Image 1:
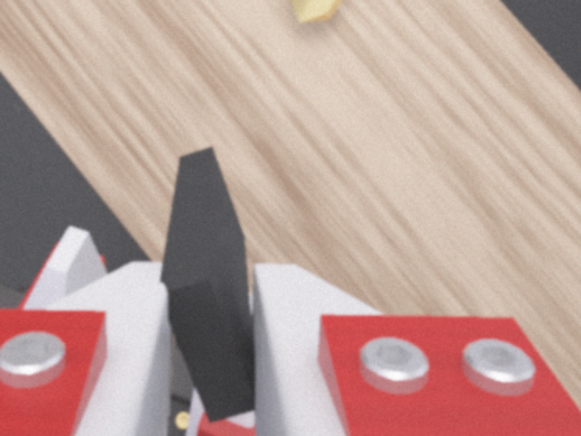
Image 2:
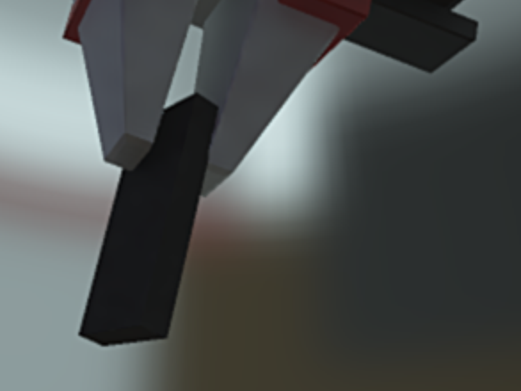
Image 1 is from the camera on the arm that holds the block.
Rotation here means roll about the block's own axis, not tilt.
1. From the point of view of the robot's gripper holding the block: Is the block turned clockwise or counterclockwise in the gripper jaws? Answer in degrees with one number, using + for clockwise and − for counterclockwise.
-20
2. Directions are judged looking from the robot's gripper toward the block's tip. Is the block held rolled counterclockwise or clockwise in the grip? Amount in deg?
20° counterclockwise
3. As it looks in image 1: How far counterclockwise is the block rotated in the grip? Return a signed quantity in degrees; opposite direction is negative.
+20
